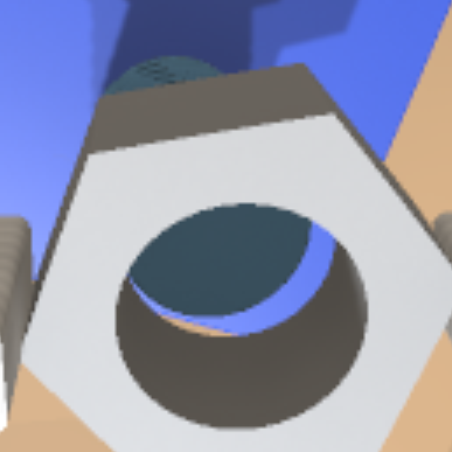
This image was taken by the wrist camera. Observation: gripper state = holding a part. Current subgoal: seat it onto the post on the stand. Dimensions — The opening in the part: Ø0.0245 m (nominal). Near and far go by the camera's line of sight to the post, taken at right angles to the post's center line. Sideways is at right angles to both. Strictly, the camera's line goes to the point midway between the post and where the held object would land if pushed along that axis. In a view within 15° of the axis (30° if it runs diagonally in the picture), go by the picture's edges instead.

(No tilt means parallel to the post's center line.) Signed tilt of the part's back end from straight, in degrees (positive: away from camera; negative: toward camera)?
-3°

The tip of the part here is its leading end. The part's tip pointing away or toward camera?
away

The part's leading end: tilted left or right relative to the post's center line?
Right

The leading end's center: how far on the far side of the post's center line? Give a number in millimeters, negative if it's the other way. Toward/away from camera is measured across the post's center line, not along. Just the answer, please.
1

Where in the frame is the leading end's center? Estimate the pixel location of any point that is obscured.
(228, 240)

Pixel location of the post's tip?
(216, 230)

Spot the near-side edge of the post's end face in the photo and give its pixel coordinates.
(179, 150)

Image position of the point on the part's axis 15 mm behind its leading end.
(238, 298)

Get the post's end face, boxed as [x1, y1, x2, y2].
[122, 141, 307, 314]

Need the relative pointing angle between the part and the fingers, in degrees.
0

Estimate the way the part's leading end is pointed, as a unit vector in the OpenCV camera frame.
[-0.02, -0.43, 0.90]

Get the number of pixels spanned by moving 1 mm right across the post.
8.7

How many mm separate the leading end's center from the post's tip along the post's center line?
3 mm

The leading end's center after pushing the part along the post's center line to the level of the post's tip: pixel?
(224, 232)

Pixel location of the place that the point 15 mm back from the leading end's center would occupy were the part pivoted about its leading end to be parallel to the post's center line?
(254, 297)
